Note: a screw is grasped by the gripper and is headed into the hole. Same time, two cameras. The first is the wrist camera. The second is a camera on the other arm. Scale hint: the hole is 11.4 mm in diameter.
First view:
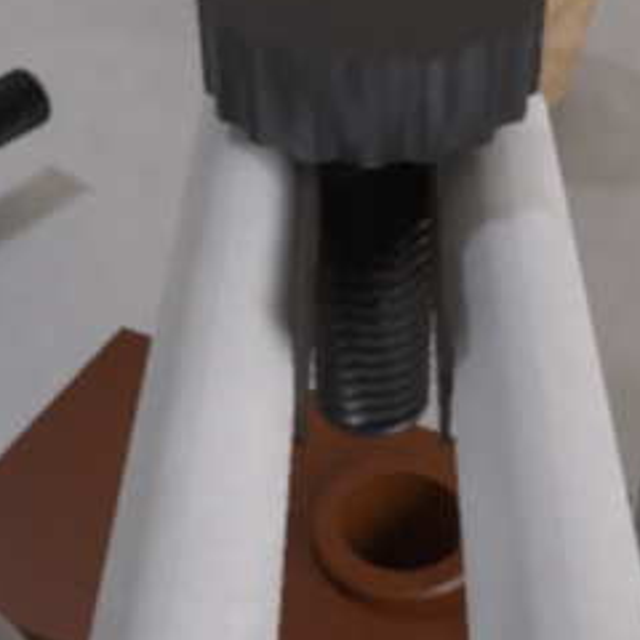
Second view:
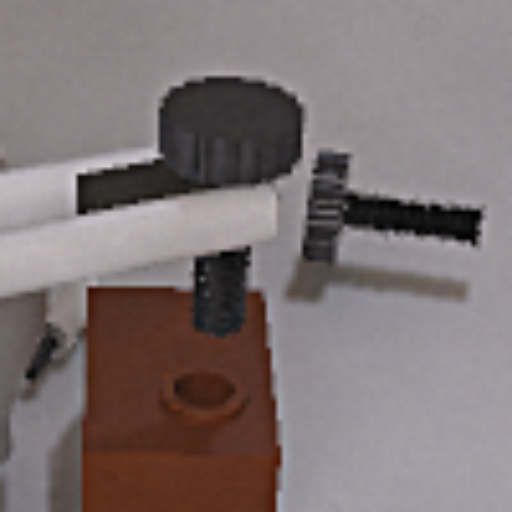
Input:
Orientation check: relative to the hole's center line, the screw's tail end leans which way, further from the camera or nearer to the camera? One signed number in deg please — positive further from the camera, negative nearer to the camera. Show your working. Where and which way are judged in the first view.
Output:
Tip at [371, 399]
30 mm back along its center line: [371, 98]
If it were straight, that would be at [371, 98]
The difference has a component of 0.0 px further from the camera
At about 7.14 px/mm, that's 0.0 / 7.14 = 0.0 mm
Its tail end leans asin(0.0 / 30) = 0° that way
So: 0
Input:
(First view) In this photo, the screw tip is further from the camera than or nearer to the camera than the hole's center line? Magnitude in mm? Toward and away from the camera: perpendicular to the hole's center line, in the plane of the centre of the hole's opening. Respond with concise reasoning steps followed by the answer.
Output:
The first view: tip at [371, 399], hole at [402, 520]
The second view: tip at [217, 323], hole at [203, 388]
Let g be the gap along the axis, d the offset away from the first view's camera, and s the offset to the right in the first view
s ≈ -2.7 mm
In the first view it looks 9.9 mm out along the axis: 0.66 g + 0.75 d + 0.01 s = 9.9
In the second view it looks 1.7 mm across the axis (right is positive): 0.88 d + 0.47 s = 1.7
Solving: g = 11.2 mm, d = 3.4 mm
So: Further, 3.4 mm
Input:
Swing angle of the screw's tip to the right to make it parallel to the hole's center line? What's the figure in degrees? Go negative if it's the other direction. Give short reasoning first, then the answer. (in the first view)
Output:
Tip at [371, 399]
30 mm back along its center line: [371, 98]
If it were straight, that would be at [371, 98]
The difference has a component of 0.0 px to the left
At about 13.79 px/mm, that's 0.0 / 13.79 = 0.0 mm
Its tail end leans asin(0.0 / 30) = 0° that way
So: 0
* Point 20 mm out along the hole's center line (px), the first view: [405, 349]
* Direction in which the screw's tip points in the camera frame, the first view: [0.00, 0.82, 0.57]
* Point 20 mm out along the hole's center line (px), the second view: [210, 290]
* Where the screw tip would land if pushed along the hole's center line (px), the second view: [213, 377]
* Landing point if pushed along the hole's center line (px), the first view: [372, 490]
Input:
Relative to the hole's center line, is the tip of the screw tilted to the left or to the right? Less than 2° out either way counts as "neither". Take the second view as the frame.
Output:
neither
